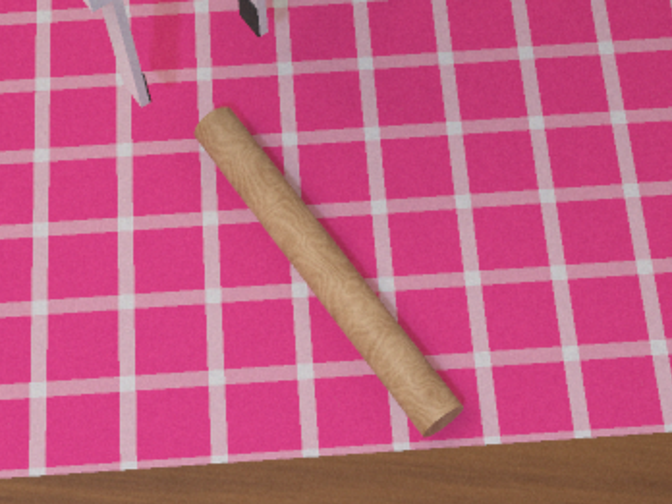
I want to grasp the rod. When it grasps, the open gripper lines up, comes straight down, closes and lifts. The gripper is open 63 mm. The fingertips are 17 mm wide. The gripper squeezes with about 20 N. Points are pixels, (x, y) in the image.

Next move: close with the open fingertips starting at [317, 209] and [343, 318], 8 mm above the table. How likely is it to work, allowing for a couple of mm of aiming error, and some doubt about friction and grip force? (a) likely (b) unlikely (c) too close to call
b
